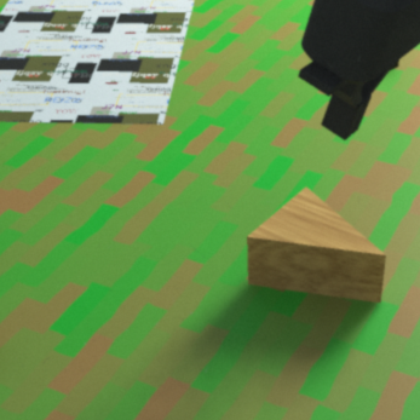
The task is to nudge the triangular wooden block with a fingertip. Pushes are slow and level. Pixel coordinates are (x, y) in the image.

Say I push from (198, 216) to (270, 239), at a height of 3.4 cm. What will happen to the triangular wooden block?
It slides, and turns counterclockwise by about 15° (seen from above).
